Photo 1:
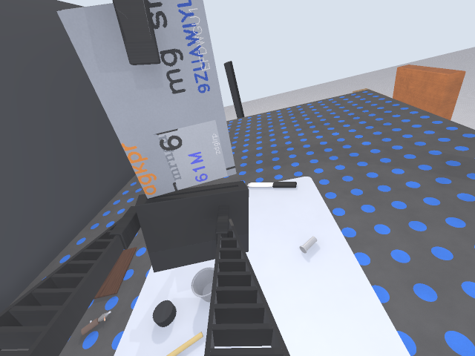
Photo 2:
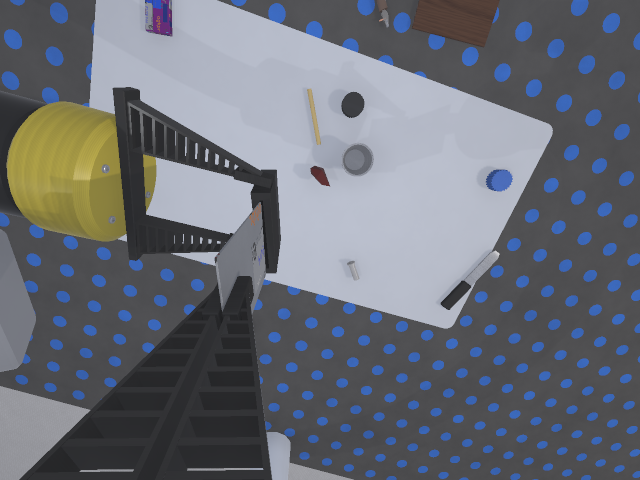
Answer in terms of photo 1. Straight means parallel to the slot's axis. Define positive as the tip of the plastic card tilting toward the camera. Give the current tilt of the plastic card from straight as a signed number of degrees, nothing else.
-3
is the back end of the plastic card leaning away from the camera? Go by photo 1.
no
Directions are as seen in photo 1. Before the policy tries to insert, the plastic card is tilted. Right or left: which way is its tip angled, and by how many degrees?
Right, 9 degrees
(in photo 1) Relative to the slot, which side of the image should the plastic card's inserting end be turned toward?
Left
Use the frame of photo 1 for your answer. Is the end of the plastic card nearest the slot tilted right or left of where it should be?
right
